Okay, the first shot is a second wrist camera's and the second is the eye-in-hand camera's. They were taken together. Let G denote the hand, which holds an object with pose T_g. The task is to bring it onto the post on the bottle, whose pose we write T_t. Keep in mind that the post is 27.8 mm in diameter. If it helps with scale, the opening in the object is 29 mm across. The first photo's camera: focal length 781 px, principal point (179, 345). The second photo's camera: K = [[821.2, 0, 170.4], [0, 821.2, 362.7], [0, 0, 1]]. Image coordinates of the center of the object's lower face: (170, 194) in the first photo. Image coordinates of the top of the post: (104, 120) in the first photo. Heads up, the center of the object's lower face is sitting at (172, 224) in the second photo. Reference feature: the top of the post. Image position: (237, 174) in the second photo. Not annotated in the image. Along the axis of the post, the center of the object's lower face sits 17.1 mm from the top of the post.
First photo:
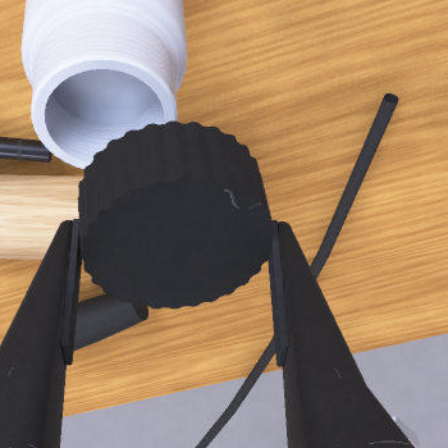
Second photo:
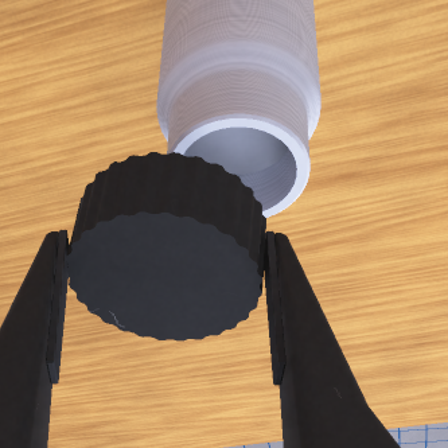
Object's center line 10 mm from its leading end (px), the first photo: (176, 235)
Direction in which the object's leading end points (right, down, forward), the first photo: [-0.11, -0.82, 0.56]
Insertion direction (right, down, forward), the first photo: [-0.05, -0.83, 0.56]
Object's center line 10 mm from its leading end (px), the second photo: (165, 267)
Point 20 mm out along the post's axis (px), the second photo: (236, 252)
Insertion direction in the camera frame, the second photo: [0.05, -0.83, 0.56]
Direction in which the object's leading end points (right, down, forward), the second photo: [0.11, -0.82, 0.56]
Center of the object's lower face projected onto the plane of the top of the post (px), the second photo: (176, 158)
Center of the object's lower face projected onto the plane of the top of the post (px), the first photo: (166, 131)
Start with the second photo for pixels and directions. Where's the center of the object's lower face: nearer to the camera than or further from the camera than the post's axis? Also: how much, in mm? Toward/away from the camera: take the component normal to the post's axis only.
Nearer, 3.3 mm
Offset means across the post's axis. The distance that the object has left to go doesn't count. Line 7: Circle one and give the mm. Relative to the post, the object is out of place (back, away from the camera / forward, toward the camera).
Forward, toward the camera, 3.3 mm
